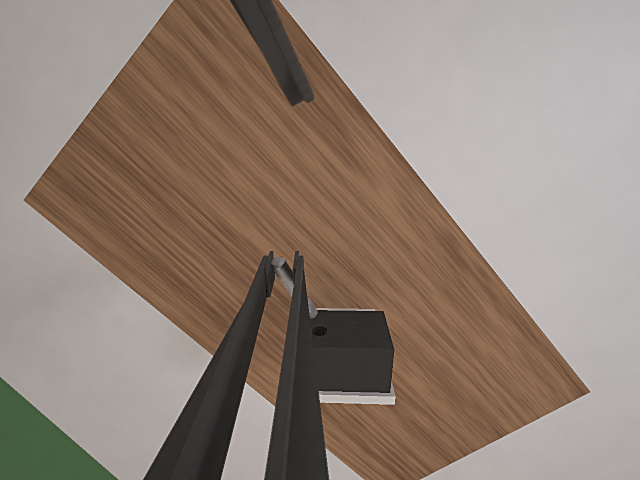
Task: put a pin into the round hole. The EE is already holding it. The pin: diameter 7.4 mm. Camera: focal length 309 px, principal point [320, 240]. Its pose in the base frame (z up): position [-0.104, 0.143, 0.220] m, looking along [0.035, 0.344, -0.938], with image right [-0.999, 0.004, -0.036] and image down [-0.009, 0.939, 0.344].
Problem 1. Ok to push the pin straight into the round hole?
No. Tilt the pin's tail end 20 degrees right and 23 degrees to the far side, pivoting on its tip. Shift the pin 4.2 mm right and 1.3 mm to the far side. Then slide it straight in.
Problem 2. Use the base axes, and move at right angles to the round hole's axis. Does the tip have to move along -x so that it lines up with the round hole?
yes
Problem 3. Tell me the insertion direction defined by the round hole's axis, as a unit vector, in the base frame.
[0.00, 1.00, 0.00]
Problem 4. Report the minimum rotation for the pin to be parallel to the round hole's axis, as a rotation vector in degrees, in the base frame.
[24, 0, -19]
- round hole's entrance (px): [319, 330]
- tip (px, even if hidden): [312, 314]
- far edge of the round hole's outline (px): [319, 325]
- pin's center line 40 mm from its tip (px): [282, 270]
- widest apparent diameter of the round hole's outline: 16 px
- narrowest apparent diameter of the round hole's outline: 10 px
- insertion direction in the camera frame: [0.00, 0.94, 0.34]
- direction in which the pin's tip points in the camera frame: [0.33, 0.68, 0.65]
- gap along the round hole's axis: 11.7 mm
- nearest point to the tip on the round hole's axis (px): [319, 312]
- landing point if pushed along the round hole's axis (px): [312, 331]
